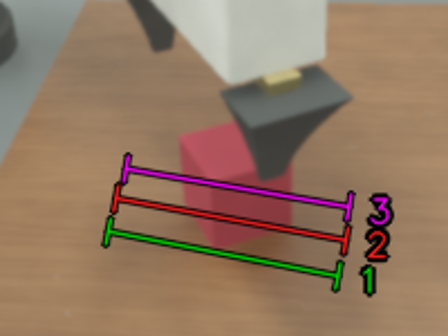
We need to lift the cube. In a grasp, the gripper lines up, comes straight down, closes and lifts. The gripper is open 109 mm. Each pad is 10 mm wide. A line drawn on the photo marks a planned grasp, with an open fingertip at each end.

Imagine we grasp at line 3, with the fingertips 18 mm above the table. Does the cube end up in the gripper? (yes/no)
yes
